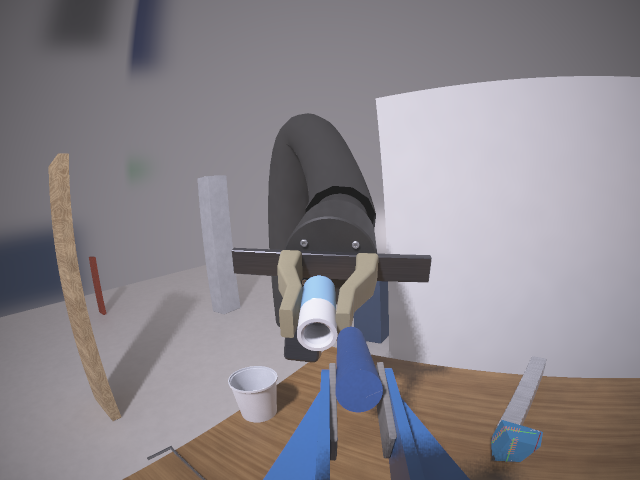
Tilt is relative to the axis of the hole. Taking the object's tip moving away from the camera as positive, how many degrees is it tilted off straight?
24.1°
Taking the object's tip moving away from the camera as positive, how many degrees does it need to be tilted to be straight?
-24.1°
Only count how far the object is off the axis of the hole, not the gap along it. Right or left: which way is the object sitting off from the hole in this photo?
right
